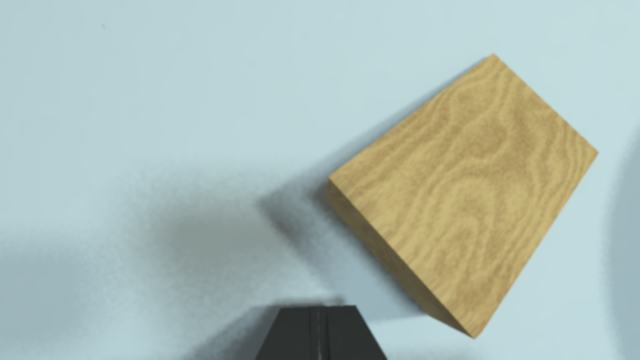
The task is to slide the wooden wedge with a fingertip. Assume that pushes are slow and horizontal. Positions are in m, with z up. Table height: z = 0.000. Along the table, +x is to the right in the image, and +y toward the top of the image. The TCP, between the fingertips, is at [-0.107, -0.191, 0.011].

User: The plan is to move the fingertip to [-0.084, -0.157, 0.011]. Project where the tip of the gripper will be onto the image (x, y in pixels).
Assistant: [400, 186]

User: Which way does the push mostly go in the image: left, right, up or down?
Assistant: up

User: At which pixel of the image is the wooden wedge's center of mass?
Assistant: [450, 191]

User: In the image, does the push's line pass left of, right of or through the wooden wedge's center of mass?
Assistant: Left of it

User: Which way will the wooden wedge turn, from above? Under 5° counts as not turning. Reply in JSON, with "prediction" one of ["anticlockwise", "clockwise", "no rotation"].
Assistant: {"prediction": "clockwise"}
